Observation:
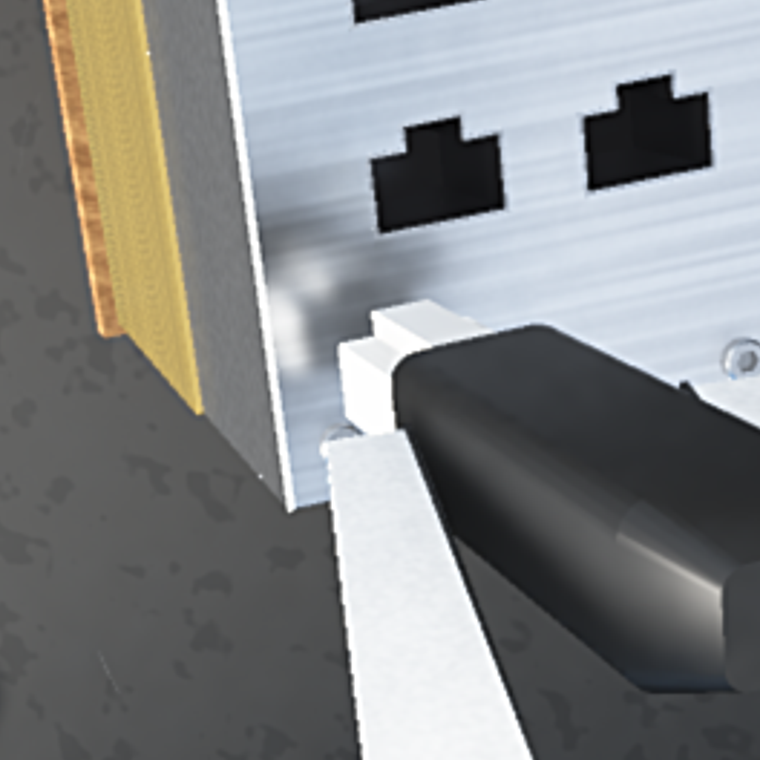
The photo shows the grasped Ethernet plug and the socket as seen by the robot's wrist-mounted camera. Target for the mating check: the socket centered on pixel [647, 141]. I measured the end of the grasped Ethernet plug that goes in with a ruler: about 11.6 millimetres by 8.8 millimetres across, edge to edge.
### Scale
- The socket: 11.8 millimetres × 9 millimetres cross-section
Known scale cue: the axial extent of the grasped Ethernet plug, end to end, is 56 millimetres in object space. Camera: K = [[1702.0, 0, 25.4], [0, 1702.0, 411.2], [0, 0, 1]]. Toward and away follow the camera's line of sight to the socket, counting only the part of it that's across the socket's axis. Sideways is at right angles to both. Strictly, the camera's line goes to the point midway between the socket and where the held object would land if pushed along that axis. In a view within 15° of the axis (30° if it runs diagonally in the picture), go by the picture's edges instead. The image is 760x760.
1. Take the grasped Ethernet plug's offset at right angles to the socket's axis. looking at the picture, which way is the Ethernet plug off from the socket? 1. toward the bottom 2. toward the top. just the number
1

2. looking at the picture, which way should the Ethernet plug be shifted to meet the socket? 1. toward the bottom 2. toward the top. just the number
2

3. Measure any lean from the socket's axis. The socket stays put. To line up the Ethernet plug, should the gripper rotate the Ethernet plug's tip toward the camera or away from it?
Rotate the tip 2.1° away from the camera.

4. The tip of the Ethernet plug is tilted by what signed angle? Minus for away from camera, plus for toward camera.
+2.1°

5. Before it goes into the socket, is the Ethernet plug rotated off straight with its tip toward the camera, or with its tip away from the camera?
It's rotated with its tip toward the camera.

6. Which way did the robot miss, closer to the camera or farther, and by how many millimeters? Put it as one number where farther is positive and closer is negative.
-14.6 mm

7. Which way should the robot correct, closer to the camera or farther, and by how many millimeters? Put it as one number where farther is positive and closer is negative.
+14.6 mm

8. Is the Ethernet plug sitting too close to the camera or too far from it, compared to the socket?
Too close
